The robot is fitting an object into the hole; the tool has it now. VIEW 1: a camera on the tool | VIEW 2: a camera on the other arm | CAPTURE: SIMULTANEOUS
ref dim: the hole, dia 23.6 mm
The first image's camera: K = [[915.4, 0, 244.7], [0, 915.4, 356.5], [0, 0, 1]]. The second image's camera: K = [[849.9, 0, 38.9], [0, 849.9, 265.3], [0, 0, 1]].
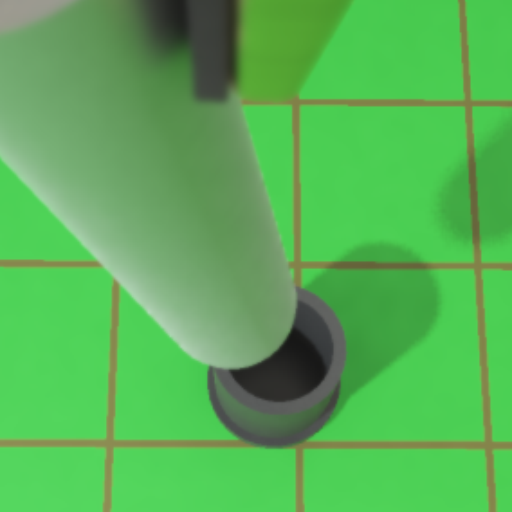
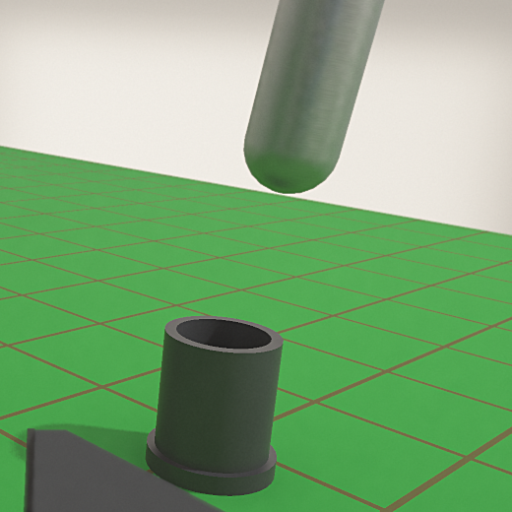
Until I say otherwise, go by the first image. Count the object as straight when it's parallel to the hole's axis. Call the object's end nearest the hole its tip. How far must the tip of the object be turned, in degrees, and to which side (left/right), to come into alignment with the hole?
8 degrees, left
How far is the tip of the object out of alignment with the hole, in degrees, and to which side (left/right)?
8 degrees, right
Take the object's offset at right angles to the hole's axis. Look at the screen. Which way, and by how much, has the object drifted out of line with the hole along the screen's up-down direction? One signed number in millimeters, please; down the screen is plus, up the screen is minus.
+4.2 mm
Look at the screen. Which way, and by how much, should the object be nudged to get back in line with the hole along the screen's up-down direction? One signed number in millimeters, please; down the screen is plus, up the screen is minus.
-4.2 mm
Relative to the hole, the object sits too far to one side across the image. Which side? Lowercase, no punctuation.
left
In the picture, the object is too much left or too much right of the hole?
Too much left
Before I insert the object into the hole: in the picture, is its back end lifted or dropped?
Dropped
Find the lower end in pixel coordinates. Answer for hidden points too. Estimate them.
(239, 318)
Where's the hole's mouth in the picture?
(278, 348)
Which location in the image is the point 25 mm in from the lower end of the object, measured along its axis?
(215, 277)
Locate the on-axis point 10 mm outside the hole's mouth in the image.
(280, 336)
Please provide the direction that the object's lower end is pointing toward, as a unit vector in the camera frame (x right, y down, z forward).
[0.14, 0.20, 0.97]
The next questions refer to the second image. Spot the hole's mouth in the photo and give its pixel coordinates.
(223, 333)
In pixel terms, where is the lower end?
(279, 191)
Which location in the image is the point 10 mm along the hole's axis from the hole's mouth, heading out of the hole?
(227, 295)
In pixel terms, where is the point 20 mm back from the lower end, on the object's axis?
(302, 108)
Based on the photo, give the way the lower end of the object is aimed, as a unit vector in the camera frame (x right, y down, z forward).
[-0.17, 0.93, 0.31]
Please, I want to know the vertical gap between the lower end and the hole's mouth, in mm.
37.0
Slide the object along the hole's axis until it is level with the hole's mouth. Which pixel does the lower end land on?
(261, 339)
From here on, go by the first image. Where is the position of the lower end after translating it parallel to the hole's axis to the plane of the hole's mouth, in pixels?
(239, 367)
